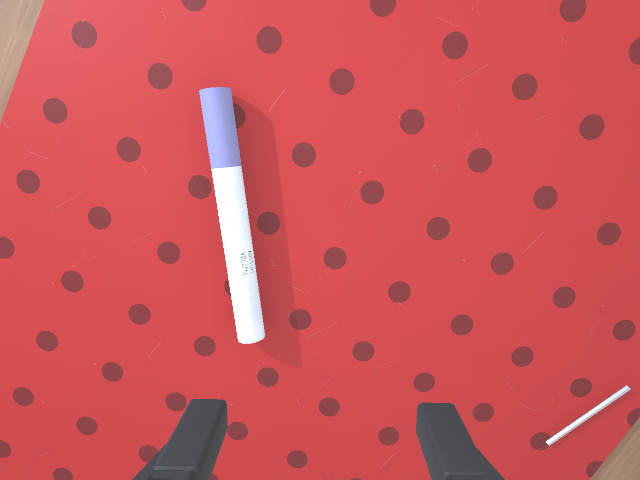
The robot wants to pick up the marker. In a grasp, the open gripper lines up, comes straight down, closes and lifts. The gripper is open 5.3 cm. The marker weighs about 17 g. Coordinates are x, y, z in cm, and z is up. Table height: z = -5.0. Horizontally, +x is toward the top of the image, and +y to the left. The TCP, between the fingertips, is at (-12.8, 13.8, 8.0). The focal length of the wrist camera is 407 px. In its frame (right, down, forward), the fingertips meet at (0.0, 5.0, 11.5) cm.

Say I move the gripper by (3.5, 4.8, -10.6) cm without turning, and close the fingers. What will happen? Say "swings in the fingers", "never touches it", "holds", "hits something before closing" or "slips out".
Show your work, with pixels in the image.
Open fingertips: (181, 226) and (282, 227)
Their height above the table: 2.4 cm
Way in: clear.
Between the pads: nothing. They close 0.8 cm short of it.
Answer: never touches it

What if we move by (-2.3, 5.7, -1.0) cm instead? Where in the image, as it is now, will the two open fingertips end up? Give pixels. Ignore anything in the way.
(61, 457) and (226, 460)

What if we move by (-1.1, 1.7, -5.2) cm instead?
(216, 358) and (344, 360)
